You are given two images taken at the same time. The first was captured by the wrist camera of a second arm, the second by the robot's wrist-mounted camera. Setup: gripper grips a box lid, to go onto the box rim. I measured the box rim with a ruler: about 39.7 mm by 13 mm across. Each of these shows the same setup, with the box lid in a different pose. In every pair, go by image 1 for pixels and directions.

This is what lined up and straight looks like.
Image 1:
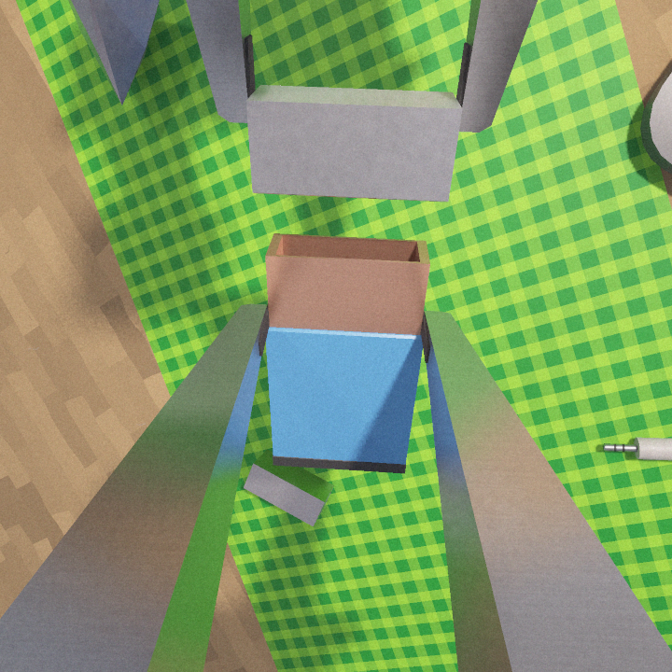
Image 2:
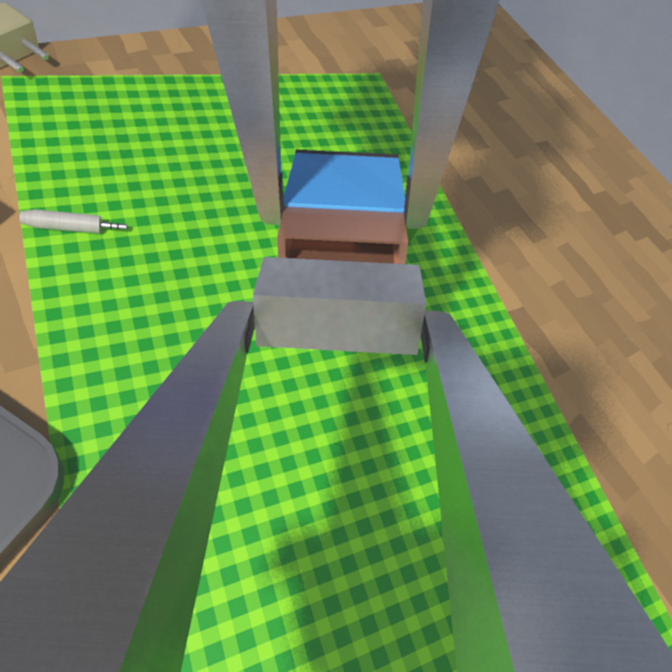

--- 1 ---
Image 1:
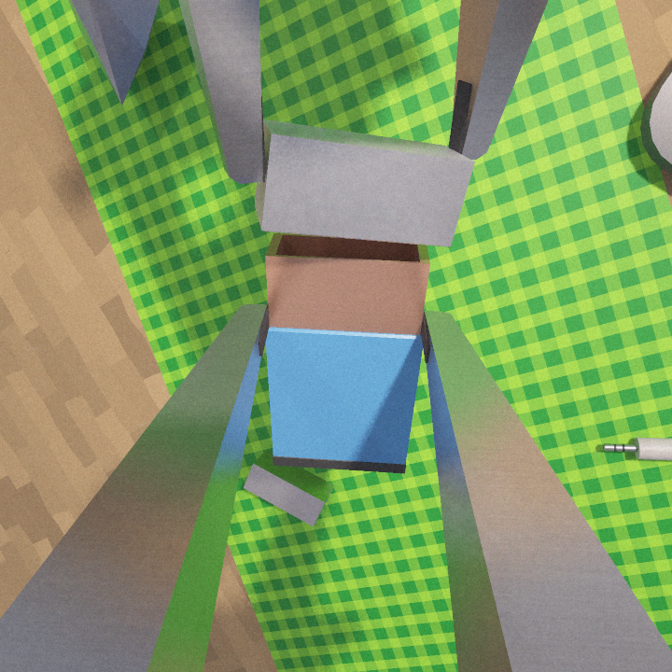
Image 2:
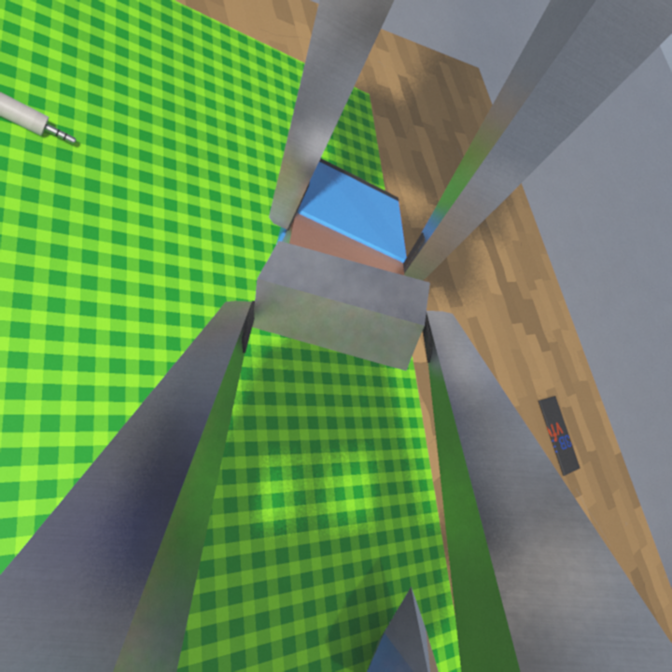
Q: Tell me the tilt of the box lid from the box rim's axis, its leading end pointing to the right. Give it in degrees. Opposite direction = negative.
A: -8

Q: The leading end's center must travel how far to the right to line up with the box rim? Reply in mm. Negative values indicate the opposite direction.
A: -0.5

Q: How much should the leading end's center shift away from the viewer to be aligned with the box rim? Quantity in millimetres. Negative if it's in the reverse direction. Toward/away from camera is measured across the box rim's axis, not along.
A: +6.9

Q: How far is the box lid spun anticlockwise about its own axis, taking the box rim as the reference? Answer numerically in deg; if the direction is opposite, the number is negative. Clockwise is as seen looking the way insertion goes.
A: +16
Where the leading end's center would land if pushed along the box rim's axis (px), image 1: (350, 260)

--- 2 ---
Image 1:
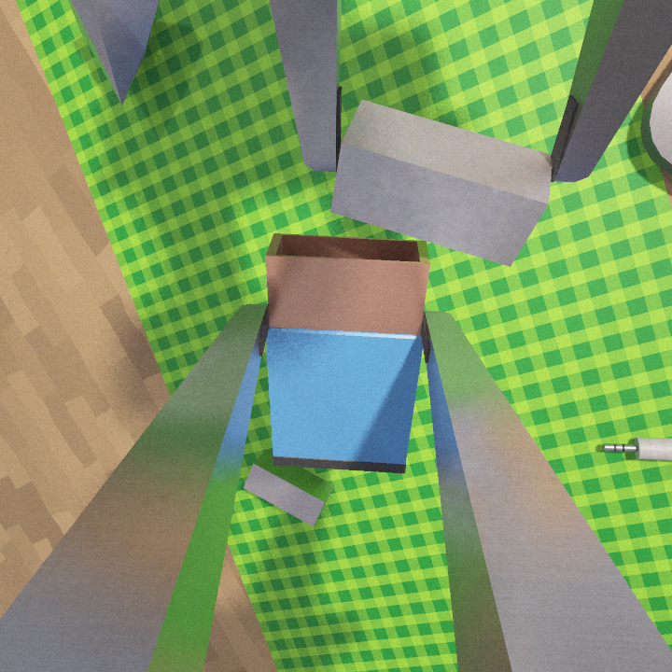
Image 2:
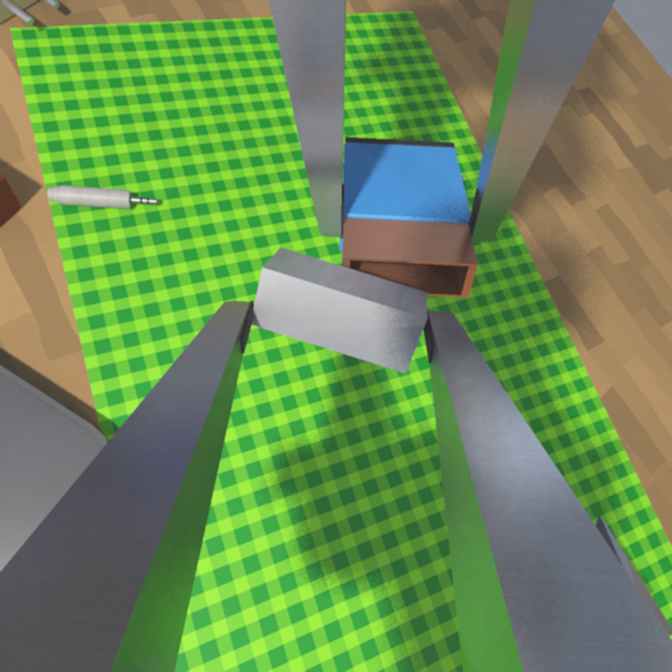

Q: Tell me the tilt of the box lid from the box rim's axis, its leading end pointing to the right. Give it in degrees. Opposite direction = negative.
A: -8

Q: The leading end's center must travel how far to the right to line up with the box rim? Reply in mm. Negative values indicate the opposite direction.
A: -18.1

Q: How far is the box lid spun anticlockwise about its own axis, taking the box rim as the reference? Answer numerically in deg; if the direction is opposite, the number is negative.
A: -11
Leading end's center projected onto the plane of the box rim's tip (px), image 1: (421, 251)
